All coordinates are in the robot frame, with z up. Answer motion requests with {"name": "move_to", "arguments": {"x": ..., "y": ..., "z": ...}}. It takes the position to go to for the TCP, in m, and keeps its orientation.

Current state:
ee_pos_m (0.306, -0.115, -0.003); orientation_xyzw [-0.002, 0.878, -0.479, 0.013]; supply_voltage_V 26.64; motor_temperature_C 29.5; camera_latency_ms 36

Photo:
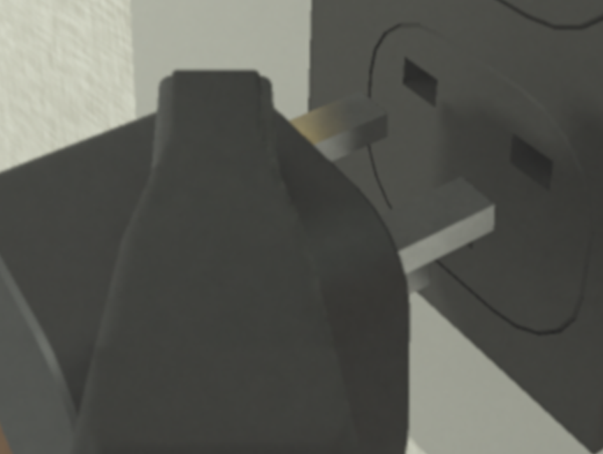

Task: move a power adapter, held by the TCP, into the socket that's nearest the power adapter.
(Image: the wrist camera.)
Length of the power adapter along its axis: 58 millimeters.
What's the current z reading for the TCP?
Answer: -0.003
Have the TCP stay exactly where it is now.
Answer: {"name": "move_to", "arguments": {"x": 0.306, "y": -0.115, "z": -0.003}}
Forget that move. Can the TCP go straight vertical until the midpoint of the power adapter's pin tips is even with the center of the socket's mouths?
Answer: {"name": "move_to", "arguments": {"x": 0.306, "y": -0.115, "z": -0.014}}
